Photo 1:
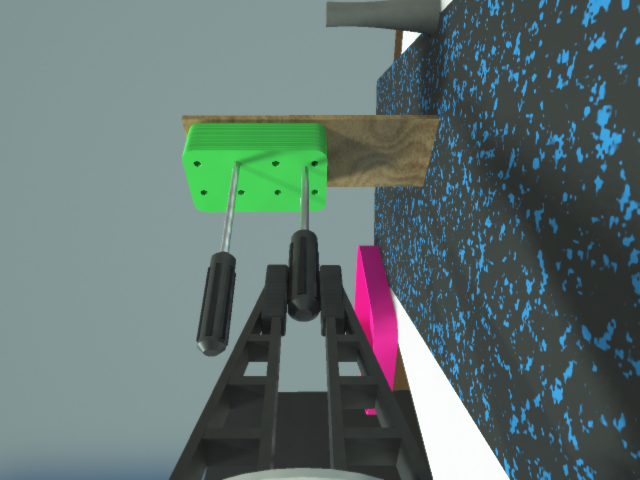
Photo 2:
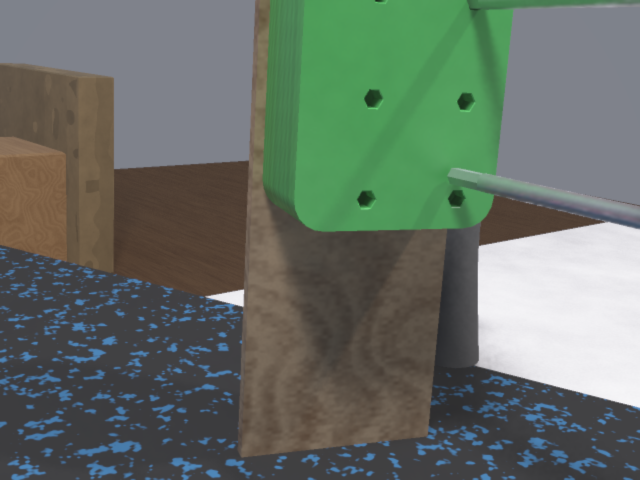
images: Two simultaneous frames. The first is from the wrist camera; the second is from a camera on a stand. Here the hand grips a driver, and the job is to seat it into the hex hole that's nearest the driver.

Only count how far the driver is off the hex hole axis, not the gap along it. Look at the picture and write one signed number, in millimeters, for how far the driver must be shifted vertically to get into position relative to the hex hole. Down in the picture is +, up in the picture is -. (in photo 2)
+4.9 mm
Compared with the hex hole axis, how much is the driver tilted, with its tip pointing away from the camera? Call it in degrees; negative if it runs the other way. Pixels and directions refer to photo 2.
-15
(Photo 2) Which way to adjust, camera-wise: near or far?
Far.
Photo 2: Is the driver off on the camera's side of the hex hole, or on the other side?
the camera's side
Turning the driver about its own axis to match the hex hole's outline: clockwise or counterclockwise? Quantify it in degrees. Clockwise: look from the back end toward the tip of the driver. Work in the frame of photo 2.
1° counterclockwise
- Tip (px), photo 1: [305, 168]
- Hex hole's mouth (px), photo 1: [315, 163]
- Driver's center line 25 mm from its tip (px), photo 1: [304, 187]
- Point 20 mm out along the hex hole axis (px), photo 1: [315, 186]
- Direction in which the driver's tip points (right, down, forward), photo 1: [-0.02, -0.56, 0.83]
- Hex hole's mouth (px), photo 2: [456, 198]
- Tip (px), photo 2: [453, 175]
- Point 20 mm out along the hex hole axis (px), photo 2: [500, 216]
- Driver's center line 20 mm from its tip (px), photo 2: [516, 190]
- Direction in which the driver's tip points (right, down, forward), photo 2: [-0.58, -0.21, 0.79]
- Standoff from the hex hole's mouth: 1.6 mm
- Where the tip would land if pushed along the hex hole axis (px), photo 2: [449, 174]
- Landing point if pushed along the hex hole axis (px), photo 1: [305, 166]
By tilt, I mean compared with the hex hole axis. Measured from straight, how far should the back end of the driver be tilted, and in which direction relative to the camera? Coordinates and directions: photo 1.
16°, away from the camera
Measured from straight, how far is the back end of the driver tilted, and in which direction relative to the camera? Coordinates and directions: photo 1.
16°, toward the camera
